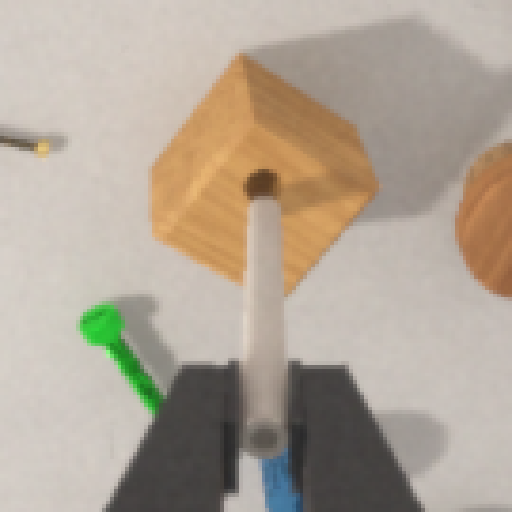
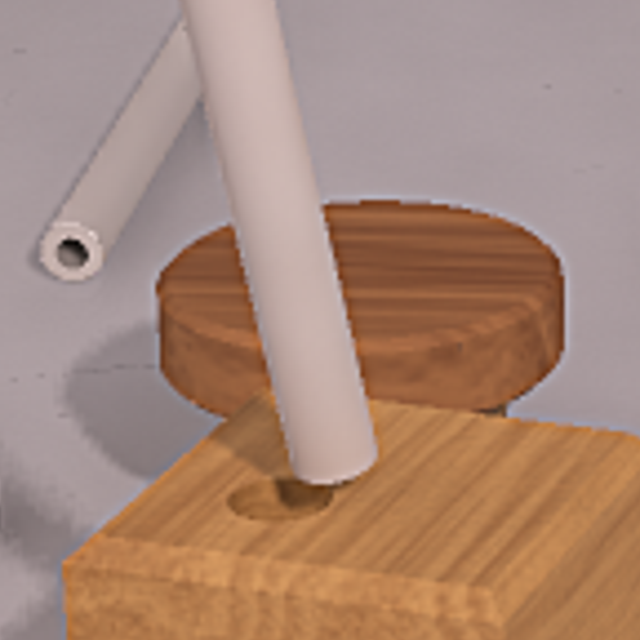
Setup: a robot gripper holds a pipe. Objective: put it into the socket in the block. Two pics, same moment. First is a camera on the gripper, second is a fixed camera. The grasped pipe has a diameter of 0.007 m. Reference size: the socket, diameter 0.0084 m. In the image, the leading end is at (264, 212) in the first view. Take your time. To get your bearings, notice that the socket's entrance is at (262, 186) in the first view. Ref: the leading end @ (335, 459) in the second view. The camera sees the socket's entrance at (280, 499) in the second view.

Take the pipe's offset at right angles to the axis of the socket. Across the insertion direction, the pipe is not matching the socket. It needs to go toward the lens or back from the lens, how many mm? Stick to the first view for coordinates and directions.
Toward the lens, 5 mm.

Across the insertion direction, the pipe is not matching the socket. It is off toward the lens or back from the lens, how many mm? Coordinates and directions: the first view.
Back from the lens, 5 mm.

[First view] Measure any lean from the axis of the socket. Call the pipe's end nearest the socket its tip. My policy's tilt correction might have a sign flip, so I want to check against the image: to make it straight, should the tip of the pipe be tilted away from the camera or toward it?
The tip should be tilted toward the camera.

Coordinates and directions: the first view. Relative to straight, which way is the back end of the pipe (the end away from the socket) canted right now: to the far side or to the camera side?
Camera side

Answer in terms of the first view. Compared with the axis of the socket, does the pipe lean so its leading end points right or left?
Right

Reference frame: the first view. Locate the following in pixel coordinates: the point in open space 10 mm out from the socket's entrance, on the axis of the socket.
(267, 210)

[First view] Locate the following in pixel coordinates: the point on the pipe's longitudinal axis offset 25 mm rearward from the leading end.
(264, 255)

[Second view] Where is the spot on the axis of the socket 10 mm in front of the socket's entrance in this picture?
(274, 386)

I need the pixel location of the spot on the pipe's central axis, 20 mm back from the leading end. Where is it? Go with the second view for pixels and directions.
(285, 250)

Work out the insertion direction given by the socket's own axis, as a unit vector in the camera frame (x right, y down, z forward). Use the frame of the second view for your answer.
[-0.02, 0.94, 0.33]

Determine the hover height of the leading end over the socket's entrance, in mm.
3

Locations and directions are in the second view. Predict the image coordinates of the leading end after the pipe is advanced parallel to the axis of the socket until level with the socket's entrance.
(336, 491)

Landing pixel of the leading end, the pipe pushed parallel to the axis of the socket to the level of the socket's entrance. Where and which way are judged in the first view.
(263, 205)

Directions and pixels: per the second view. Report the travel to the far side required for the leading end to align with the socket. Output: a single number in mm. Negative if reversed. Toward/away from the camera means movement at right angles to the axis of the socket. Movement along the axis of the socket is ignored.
-1
